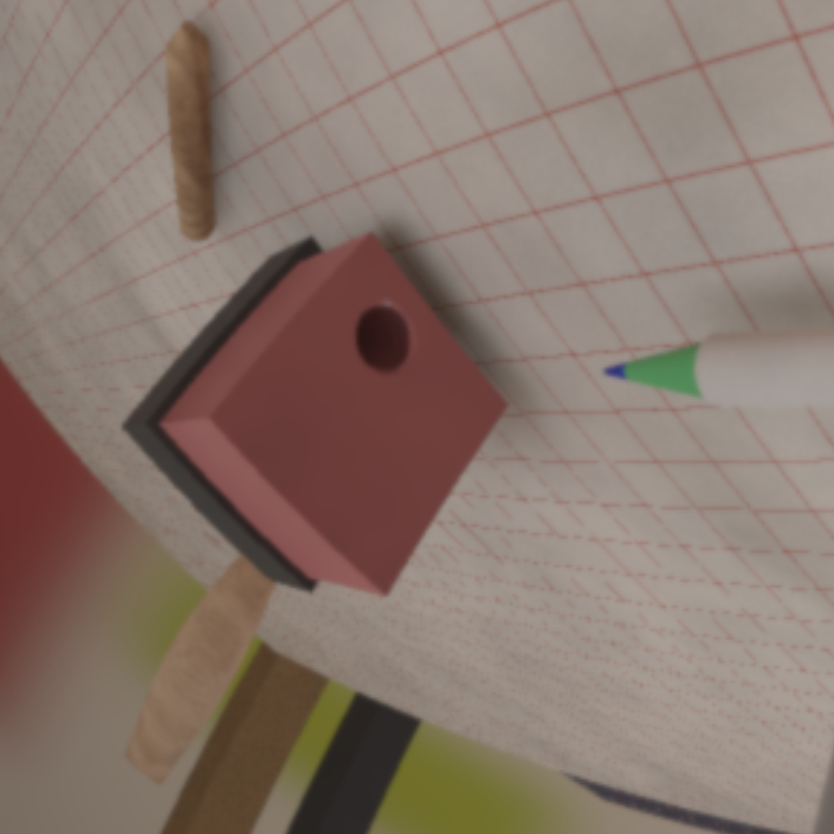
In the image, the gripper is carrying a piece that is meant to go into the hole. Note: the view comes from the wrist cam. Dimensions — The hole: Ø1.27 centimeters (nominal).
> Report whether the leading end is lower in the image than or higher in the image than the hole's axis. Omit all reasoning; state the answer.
lower
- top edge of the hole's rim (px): (380, 304)
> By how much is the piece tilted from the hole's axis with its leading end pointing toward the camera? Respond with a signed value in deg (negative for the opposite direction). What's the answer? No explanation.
+4
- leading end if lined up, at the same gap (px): (546, 300)
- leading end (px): (605, 371)
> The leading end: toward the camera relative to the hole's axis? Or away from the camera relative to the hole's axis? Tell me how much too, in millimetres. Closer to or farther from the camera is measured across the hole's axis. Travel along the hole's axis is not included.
9.4 mm away
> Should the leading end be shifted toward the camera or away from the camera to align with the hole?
toward
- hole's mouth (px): (385, 337)
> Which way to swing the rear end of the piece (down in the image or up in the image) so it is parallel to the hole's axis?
up
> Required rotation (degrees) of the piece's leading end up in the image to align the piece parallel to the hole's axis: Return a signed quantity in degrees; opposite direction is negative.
-5
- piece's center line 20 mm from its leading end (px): (702, 370)
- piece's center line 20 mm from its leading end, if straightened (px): (694, 358)
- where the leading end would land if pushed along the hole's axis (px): (435, 394)
